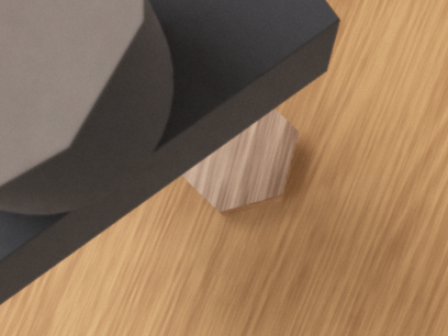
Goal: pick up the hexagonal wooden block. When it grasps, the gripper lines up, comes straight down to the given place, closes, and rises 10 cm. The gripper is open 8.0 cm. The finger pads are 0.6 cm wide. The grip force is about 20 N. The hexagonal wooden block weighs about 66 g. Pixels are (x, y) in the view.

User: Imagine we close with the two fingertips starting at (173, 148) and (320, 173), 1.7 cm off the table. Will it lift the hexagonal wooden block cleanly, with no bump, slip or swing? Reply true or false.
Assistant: true
